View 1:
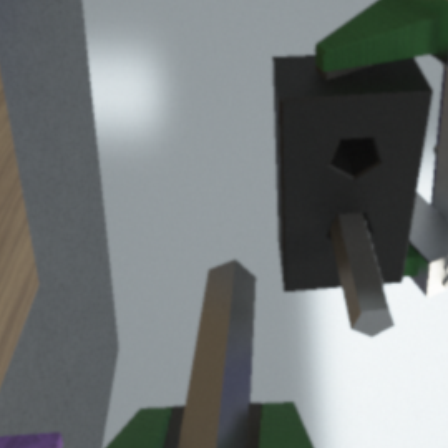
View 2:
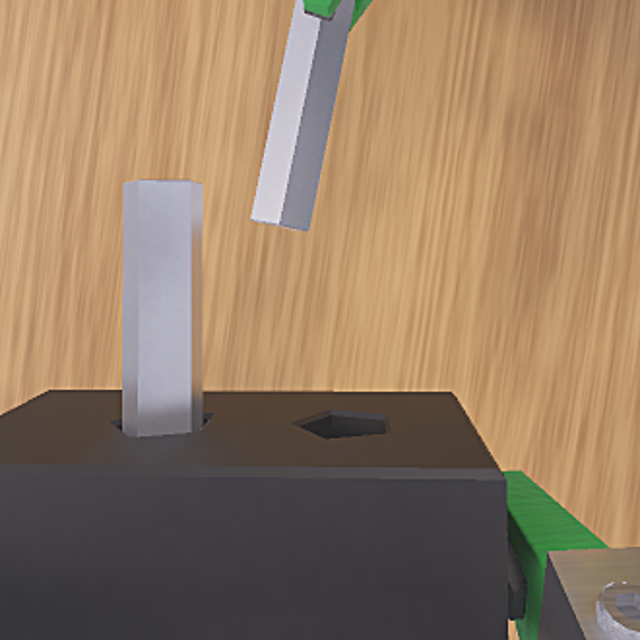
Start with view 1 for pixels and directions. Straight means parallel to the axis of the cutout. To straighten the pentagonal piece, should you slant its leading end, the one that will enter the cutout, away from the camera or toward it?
toward
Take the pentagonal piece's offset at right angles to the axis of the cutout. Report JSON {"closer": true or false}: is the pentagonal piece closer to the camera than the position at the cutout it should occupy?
{"closer": false}
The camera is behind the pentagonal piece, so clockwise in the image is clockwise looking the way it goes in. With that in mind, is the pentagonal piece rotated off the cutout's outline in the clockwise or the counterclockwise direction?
It's rotated off in the counterclockwise direction.
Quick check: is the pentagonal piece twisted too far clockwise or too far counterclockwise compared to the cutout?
counterclockwise
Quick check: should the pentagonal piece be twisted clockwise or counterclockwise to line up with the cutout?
clockwise
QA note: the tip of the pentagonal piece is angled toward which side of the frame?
Right
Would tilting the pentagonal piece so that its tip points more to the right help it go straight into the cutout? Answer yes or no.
no
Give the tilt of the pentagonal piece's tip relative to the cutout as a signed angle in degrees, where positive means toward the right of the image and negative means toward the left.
+2°
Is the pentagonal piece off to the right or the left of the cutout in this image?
The left
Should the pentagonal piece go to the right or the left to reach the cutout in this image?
The right
